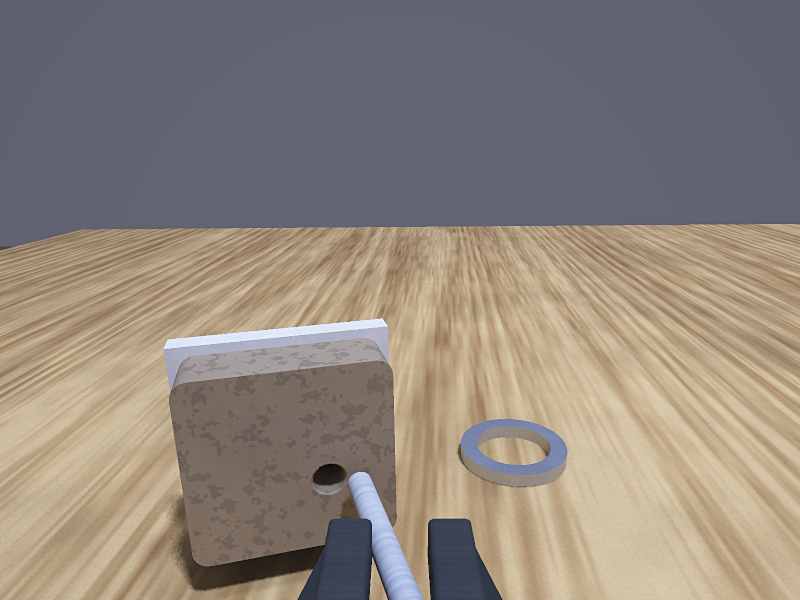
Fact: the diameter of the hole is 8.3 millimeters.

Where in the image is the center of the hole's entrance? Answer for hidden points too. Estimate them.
[329, 479]

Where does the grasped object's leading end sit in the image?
[359, 482]

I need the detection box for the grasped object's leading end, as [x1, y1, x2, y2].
[347, 471, 371, 493]

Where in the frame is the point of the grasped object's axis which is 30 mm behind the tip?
[393, 568]

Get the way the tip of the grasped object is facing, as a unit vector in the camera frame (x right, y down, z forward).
[-0.30, -0.28, 0.91]

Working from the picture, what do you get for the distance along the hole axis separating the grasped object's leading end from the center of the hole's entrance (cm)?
0.34 cm

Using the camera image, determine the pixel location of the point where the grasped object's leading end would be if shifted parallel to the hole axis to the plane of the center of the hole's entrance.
[357, 474]

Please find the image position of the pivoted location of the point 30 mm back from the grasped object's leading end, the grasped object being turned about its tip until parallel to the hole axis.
[385, 568]

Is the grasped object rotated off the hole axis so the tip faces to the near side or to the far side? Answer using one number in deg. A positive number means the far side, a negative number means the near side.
-1

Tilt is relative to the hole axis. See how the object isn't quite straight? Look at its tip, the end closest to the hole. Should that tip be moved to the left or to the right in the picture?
Right

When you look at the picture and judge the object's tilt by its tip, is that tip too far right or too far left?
The tip is too far left.
